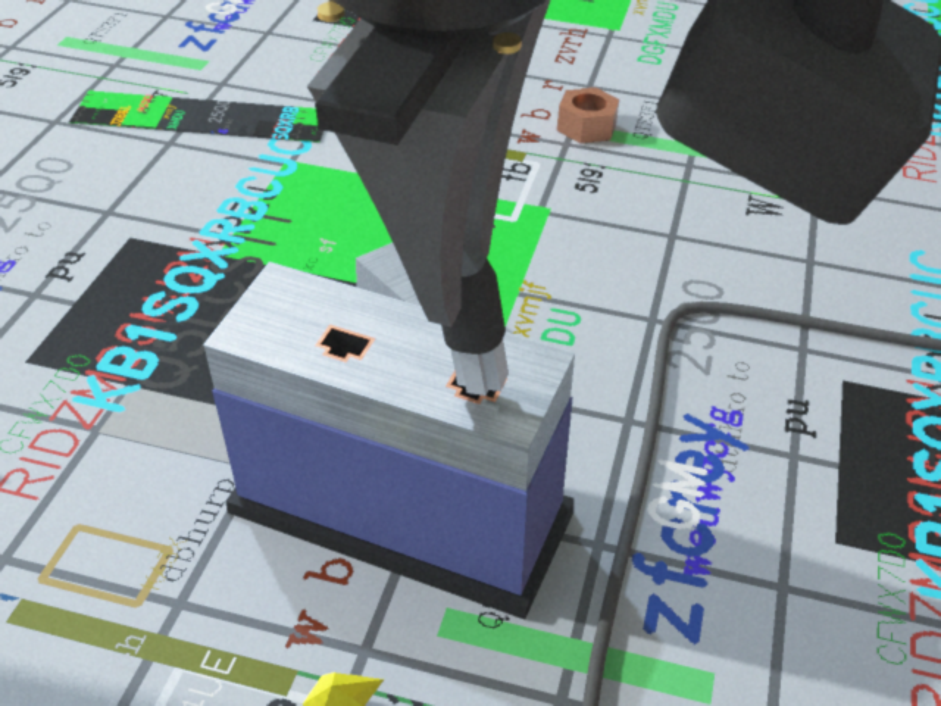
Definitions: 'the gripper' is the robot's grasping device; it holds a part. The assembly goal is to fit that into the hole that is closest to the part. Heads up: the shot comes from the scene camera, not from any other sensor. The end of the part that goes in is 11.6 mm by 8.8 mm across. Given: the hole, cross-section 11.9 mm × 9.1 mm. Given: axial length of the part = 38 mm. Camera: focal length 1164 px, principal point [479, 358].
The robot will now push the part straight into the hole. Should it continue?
Not yet. Tilt the part's tail end 8° right and 4° towards the camera, pivoting on its tip. Turn it 3° clockwise, as seen from its tail end. Move the part 1.8 mm left and 3.8 mm away from the camera. Then slide it straight in.
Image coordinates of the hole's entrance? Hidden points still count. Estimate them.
[476, 382]
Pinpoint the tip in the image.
[483, 379]
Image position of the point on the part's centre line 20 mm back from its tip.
[472, 320]
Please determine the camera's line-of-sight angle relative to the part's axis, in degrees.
47°
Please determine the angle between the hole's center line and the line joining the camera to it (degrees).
42°
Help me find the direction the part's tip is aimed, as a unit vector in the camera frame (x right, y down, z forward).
[0.14, 0.73, 0.67]
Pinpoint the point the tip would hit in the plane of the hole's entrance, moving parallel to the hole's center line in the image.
[483, 393]
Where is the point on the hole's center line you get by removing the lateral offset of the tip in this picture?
[476, 368]
